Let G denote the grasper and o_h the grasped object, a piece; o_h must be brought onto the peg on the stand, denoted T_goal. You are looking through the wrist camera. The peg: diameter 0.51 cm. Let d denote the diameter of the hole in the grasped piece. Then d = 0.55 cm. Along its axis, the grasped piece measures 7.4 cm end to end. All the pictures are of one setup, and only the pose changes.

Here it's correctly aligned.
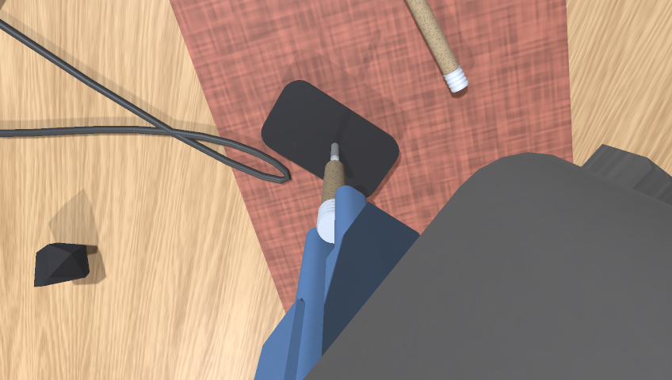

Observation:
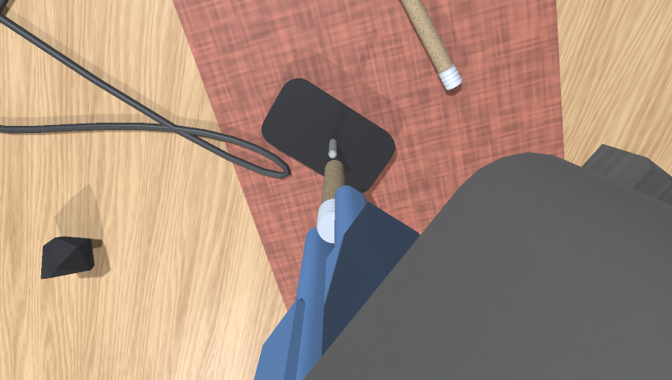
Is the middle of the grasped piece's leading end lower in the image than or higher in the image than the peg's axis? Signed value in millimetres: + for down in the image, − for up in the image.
0.9
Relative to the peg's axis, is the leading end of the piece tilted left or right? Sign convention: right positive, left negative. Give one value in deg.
0
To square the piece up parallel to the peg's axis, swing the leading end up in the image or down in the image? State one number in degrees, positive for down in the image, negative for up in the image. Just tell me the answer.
0
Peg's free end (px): (332, 154)
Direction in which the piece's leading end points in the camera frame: [0.00, -0.33, 0.94]

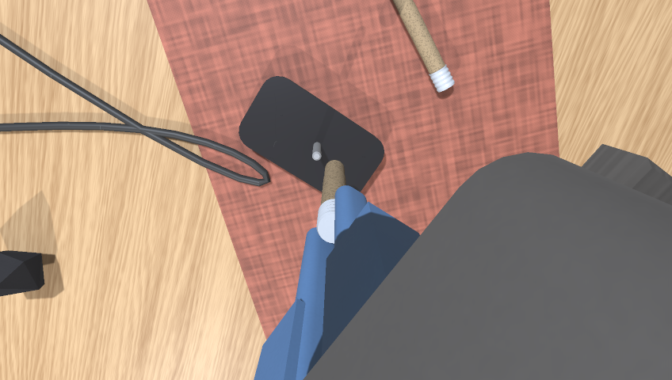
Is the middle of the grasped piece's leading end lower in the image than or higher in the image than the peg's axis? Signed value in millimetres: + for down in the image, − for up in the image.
5.6
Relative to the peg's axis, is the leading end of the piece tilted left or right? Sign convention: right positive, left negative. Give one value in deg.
2
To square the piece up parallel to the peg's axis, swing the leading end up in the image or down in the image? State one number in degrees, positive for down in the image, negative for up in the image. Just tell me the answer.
3
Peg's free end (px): (316, 156)
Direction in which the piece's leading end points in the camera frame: [0.00, -0.33, 0.94]

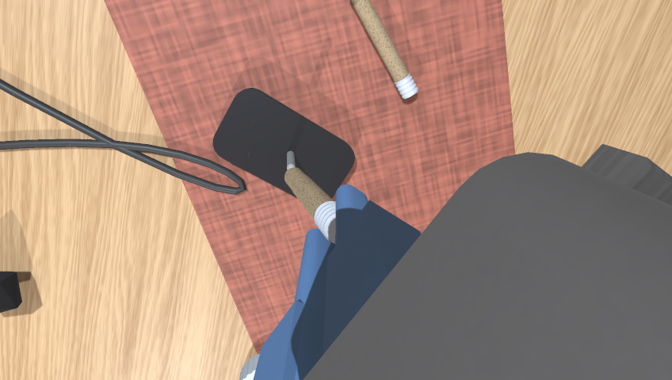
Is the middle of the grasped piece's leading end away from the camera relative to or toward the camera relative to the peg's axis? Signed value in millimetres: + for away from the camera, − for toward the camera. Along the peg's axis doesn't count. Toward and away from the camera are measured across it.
-0.7
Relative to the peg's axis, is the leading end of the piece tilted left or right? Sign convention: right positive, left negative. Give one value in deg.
-12
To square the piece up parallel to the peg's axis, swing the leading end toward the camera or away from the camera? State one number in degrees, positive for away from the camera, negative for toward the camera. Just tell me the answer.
-1
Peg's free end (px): (291, 168)
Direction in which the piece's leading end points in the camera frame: [-0.33, -0.28, 0.90]

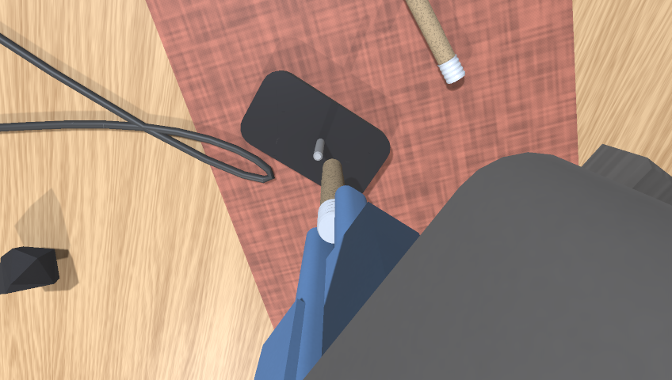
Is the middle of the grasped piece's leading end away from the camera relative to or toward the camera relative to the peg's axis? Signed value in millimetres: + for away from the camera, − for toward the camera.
4.9
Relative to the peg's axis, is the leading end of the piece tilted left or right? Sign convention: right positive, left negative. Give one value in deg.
-1
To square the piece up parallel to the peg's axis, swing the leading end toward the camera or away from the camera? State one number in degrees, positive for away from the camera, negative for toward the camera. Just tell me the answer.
0
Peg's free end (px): (317, 156)
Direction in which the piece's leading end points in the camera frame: [-0.02, -0.34, 0.94]

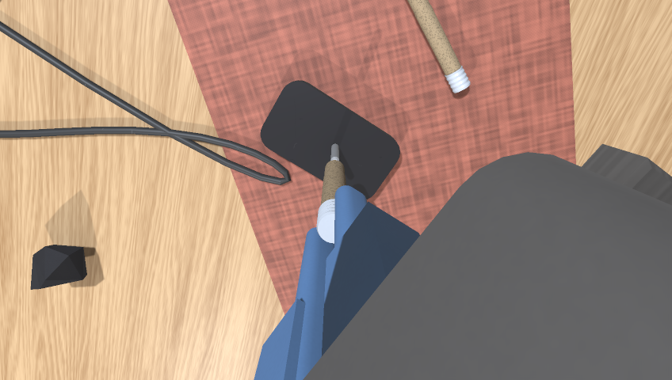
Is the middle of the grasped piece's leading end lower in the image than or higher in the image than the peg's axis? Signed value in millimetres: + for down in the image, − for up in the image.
0.0
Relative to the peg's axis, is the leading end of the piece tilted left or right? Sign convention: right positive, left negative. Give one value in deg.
0
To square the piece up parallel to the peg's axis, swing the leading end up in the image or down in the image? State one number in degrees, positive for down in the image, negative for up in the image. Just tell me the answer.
0
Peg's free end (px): (335, 161)
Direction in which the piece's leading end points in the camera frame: [0.00, -0.33, 0.94]

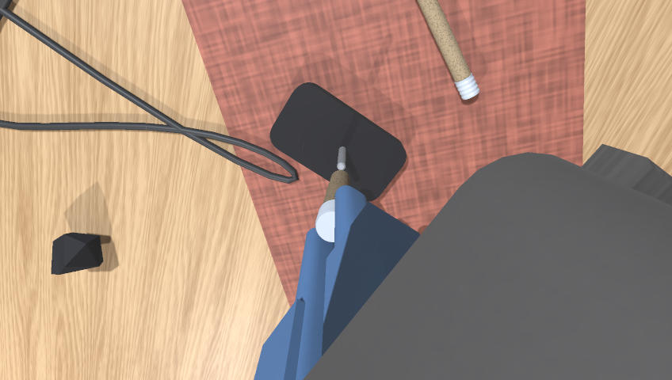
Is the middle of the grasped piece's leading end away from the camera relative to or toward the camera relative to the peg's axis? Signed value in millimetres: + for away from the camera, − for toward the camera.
-0.1
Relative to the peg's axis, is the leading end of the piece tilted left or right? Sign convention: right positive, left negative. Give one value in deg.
1
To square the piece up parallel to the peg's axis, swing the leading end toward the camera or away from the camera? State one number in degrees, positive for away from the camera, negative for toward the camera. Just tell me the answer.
-8
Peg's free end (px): (341, 166)
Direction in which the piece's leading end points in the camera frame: [0.05, -0.25, 0.97]

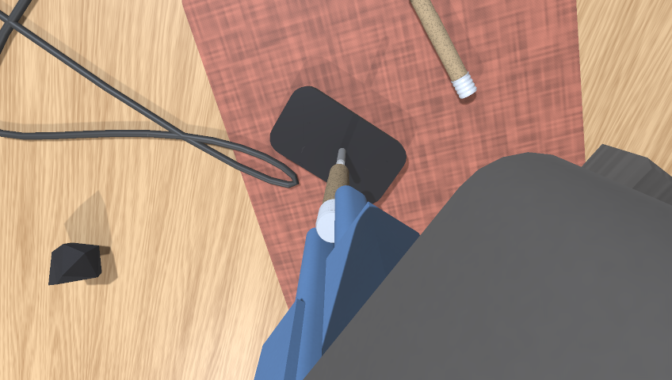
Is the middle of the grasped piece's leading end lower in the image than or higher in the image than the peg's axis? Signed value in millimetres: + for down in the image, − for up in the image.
0.0
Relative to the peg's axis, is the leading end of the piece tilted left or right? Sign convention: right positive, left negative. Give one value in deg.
0
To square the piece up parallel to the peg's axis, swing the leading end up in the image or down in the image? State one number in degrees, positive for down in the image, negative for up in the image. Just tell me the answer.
0
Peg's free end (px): (340, 163)
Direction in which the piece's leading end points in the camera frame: [0.04, -0.30, 0.95]
